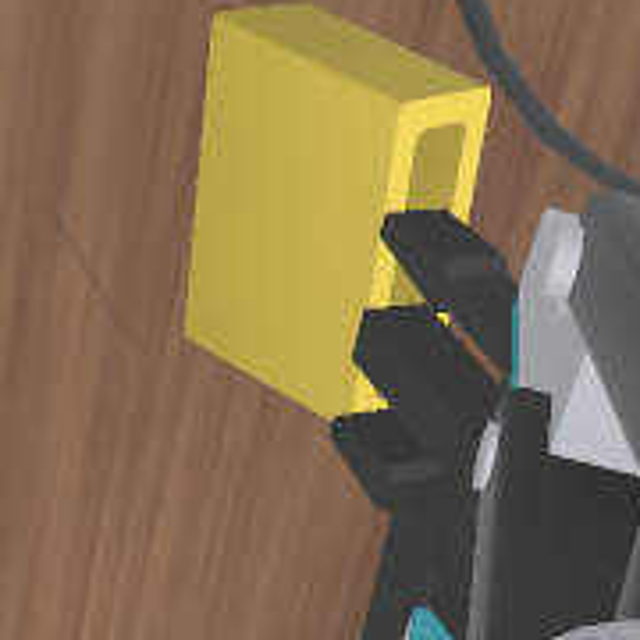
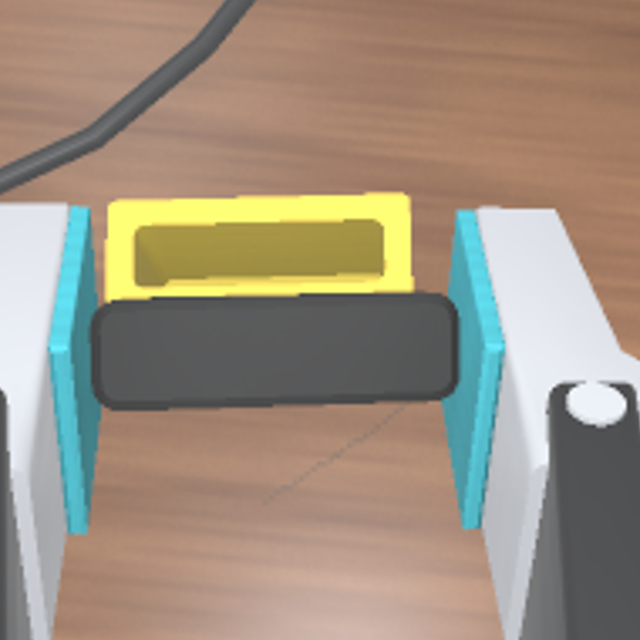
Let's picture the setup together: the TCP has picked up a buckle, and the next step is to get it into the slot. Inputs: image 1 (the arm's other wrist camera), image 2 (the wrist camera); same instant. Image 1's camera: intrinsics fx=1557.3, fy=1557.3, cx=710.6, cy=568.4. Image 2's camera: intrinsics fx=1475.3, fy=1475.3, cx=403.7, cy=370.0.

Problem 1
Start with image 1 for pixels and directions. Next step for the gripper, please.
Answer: Tilt the buckle's tail end 15.5° up in the image and 11.9° farther from the camera, pivoting on its leading end. Move the buckle 7.2 mm up in the image and 10.0 mm farther from the camera. Then push it straight in.
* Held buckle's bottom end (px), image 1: (386,327)
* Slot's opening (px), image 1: (418,265)
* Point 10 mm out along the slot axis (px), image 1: (493,304)
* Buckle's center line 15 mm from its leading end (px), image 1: (466,420)
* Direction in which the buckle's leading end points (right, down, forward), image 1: [-0.60, -0.66, 0.46]
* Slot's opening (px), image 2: (258,253)
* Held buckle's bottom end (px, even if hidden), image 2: (263,335)
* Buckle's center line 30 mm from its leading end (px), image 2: (275,348)
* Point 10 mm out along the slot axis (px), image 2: (249,225)
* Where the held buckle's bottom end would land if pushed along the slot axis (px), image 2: (269,349)
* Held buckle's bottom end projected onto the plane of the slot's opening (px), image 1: (338,301)

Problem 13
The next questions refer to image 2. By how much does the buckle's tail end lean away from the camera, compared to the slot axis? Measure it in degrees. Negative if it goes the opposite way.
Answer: -19.4

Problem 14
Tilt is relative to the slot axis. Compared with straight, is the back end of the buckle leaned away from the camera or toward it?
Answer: Toward the camera
